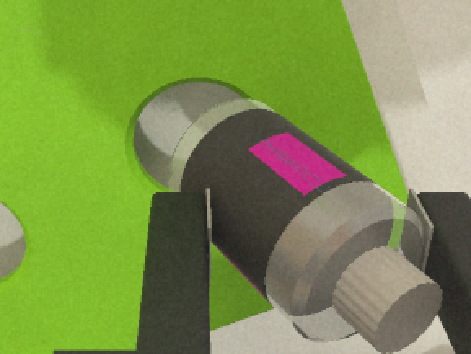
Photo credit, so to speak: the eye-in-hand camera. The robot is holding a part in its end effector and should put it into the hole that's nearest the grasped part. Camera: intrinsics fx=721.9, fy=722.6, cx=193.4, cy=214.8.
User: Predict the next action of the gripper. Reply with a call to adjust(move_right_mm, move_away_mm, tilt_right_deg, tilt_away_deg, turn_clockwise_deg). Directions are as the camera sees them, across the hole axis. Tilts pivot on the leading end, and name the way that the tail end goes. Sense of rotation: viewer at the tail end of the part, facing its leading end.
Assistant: adjust(-6.2, 4.4, -29, -7, 0)
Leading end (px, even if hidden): (223, 157)
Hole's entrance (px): (198, 147)
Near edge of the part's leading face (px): (223, 105)
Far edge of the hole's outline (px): (202, 203)
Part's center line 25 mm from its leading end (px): (281, 208)
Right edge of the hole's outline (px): (264, 142)
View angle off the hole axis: 26 degrees

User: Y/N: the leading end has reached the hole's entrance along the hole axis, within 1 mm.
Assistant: No
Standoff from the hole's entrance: 15.5 mm
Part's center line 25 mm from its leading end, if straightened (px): (228, 209)
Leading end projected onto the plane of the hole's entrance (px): (220, 130)
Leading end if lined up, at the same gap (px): (199, 174)
